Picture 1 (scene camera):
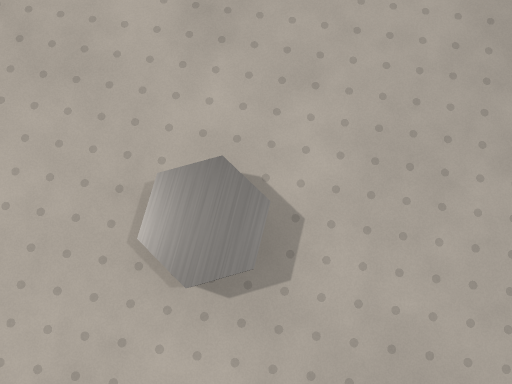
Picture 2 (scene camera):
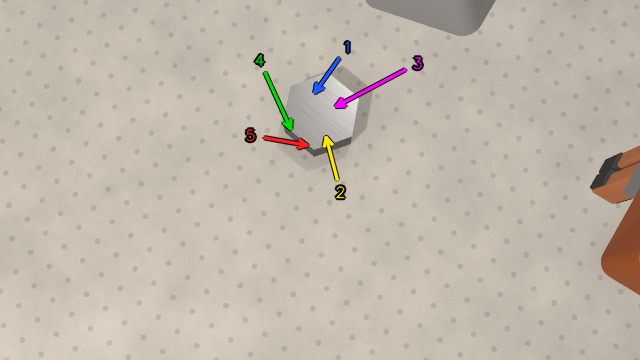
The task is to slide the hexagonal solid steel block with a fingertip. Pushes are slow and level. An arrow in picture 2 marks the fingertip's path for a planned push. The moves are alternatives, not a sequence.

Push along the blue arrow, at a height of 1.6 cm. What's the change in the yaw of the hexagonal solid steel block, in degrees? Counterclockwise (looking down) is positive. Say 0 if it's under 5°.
20

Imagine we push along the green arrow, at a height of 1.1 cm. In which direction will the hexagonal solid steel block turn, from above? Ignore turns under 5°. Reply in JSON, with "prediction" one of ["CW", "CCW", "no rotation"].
{"prediction": "CCW"}

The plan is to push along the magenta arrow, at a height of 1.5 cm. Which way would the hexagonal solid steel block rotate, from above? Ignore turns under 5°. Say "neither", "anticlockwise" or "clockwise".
neither
